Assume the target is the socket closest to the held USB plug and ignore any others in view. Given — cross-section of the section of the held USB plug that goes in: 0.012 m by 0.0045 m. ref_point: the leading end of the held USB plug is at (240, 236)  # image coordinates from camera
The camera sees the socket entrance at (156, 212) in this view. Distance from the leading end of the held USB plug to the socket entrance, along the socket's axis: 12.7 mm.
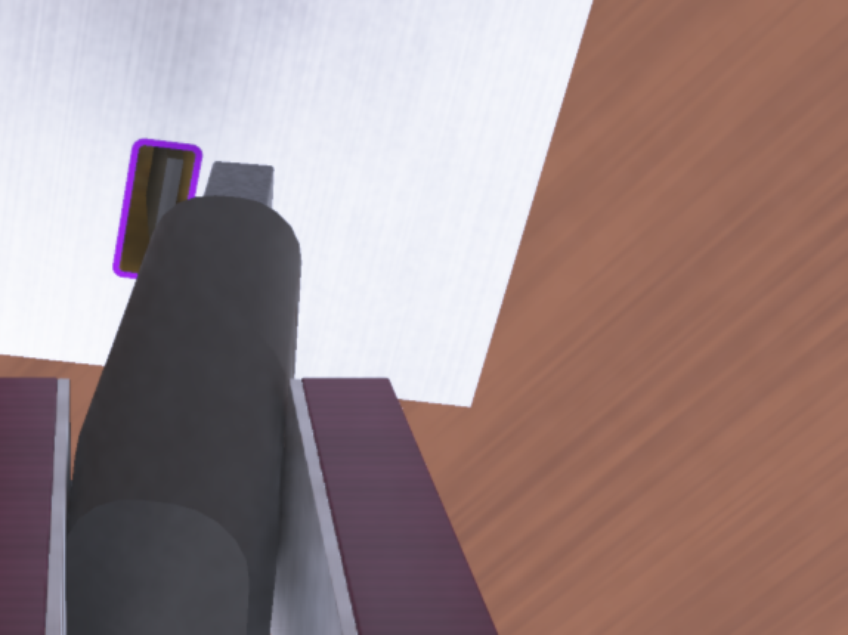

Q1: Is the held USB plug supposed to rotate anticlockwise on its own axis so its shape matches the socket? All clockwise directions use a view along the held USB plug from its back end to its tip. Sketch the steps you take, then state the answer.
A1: Across its tip, its midline runs from (210, 234) to (270, 239)
Matched to the socket, that would run from (210, 230) to (270, 243)
So it's rolled about 8° anticlockwise
Answer: no
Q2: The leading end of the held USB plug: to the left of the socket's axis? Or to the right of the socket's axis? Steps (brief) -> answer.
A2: Tip at (240, 236), socket at (156, 212)
Gap along the axis ≈ 12.7 mm
Pushed straight in, it lands at (224, 159)
Its miss has a component of 74.8 px to the right
Scale that way ≈ 11.92 px/mm
Offset = 74.8 / 11.92 = 6.3 mm
Answer: right
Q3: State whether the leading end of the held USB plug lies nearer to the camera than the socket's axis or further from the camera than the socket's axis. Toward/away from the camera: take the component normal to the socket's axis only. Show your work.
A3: Tip at (240, 236), socket at (156, 212)
Gap along the axis ≈ 12.7 mm
Pushed straight in, it lands at (224, 159)
Its miss has a component of 42.7 px nearer to the camera
Scale that way ≈ 10.55 px/mm
Offset = 42.7 / 10.55 = 4.0 mm
Answer: nearer
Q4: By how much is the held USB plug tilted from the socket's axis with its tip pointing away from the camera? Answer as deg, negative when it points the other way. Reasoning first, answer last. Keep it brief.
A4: Tip at (240, 236)
30 mm back along its center line: (187, 480)
If it were straight, that would be at (299, 524)
The difference has a component of 47.8 px nearer to the camera
At about 15.08 px/mm, that's 47.8 / 15.08 = 3.2 mm
Its back end leans asin(3.2 / 30) = 6° that way, so its tip points further from the camera
Answer: 6
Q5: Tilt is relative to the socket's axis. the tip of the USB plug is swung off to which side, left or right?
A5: right
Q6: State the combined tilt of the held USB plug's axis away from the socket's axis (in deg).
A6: 12
